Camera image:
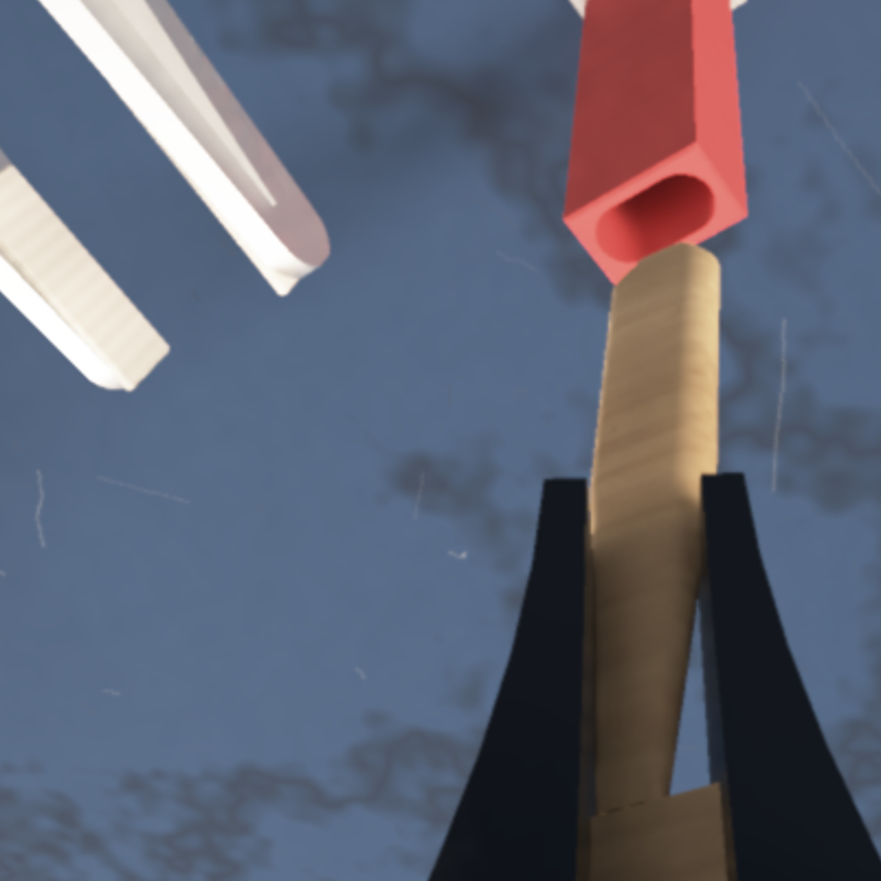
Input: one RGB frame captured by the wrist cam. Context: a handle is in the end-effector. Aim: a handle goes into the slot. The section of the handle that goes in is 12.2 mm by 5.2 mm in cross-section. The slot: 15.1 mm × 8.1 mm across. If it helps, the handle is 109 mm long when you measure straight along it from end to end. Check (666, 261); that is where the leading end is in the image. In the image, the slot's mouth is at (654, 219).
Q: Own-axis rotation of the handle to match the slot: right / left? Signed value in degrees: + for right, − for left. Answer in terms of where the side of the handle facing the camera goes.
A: -4.2
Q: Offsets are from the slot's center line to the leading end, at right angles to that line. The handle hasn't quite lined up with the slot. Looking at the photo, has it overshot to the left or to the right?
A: It has overshot to the right.
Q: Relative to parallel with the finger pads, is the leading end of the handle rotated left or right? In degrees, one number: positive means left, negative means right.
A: -4.0
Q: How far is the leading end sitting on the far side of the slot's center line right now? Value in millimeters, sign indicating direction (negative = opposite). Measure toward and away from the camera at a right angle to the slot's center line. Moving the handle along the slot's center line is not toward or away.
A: -2
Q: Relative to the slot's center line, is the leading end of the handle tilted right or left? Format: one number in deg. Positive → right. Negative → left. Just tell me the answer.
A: 2.0
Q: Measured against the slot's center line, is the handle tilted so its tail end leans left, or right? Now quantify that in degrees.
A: Left, 2.0 degrees
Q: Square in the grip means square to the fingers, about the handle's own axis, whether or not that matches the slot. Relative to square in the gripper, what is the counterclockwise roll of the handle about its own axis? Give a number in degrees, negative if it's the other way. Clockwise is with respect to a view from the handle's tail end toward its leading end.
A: 27.6
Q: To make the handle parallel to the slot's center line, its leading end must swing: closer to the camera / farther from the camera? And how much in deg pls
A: Closer, 0.6 degrees
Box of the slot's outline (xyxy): [595, 173, 715, 262]
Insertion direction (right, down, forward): [0.03, -0.70, 0.71]
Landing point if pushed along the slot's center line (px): (666, 202)
